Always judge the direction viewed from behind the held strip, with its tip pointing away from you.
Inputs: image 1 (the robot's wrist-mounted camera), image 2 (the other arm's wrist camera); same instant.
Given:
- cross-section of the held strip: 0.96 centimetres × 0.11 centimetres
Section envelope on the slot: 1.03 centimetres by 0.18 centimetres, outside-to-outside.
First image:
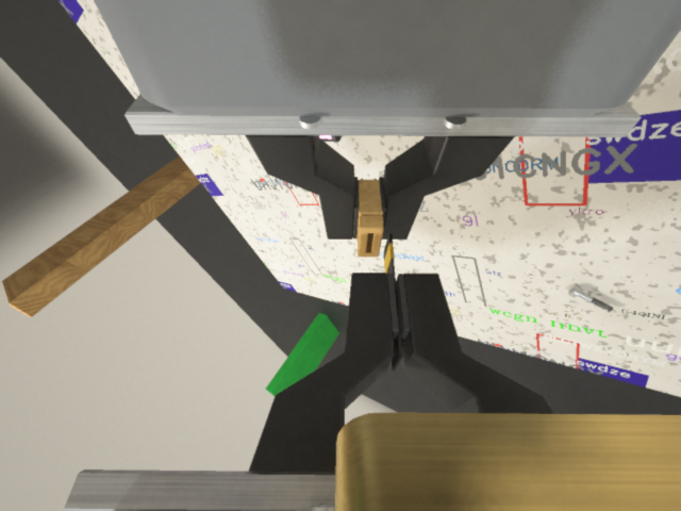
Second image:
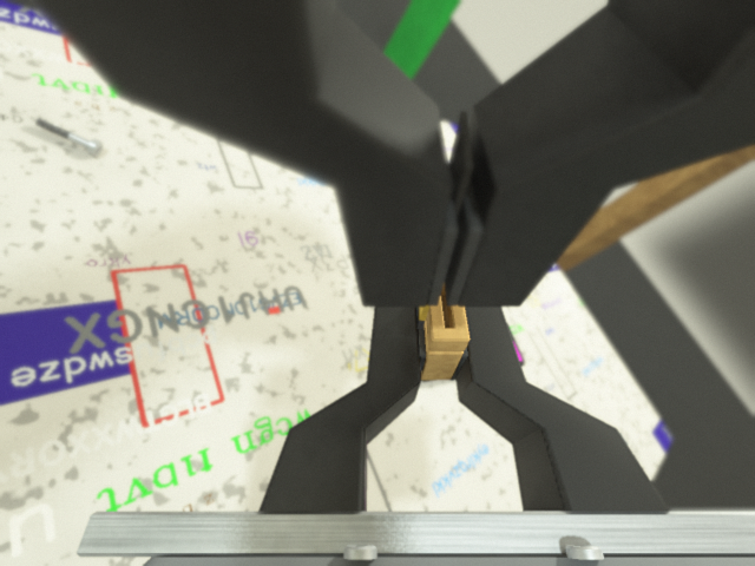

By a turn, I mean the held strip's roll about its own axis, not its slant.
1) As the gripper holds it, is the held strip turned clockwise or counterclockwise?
clockwise

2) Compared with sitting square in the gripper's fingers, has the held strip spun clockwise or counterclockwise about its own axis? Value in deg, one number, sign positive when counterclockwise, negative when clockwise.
-4
